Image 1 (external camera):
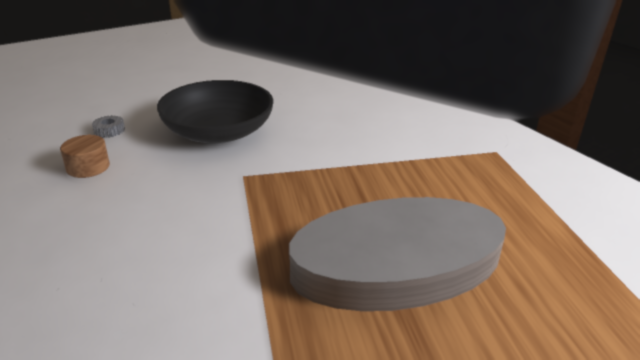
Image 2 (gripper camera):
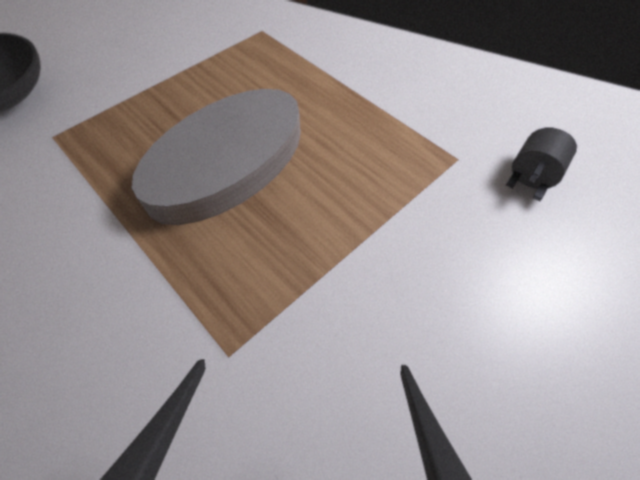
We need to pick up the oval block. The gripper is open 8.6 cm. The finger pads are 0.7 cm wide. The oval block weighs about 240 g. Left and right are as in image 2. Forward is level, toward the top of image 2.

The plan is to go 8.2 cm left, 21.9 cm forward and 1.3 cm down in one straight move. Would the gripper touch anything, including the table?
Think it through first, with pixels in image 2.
Path of the gripper's tip: [302, 366] to [202, 77]
Height above the table: 7.2 cm to 5.9 cm
Nothing is in the way.
Answer: No.
